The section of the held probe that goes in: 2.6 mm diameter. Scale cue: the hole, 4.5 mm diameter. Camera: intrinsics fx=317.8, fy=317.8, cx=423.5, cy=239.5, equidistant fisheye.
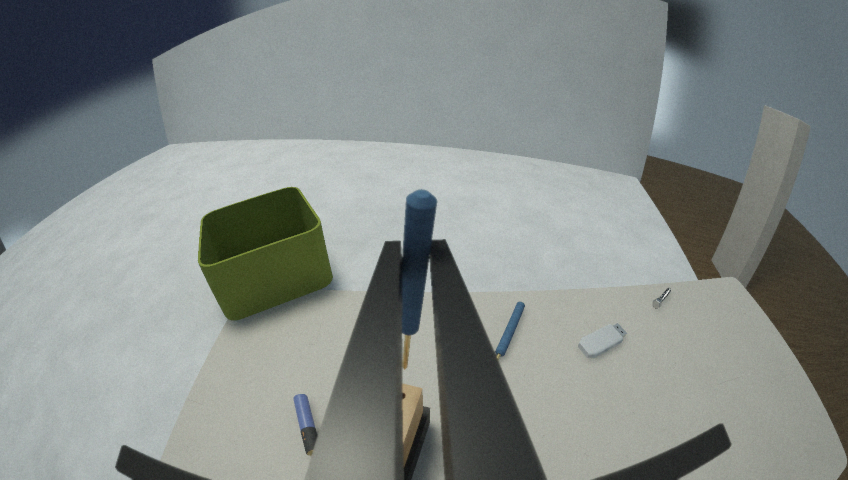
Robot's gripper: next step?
Swing the held probe's top 5° to the left and 8° further from the camera, pivoting on its tip. Shift the held probe 3.2 mm to the left and 4.3 mm nearer to the camera. Then guide it straight in.

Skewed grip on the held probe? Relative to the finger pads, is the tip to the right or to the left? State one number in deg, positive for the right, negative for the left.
-5

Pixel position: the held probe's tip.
(404, 369)

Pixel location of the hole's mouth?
(401, 395)

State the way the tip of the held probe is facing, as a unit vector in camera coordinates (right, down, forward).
[-0.09, 0.75, 0.66]

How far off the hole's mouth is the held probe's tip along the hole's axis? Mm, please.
18.8 mm

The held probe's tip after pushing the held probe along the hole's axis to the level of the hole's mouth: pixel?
(406, 388)
